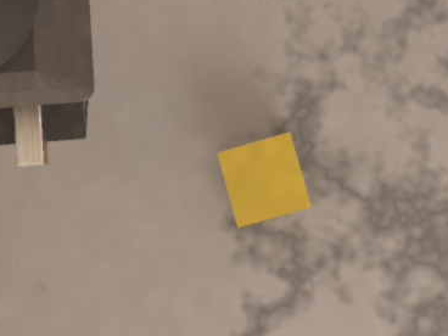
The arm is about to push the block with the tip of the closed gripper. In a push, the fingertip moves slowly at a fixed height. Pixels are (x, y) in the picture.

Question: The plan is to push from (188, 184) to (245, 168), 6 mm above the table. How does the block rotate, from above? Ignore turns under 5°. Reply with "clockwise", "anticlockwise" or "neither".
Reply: clockwise
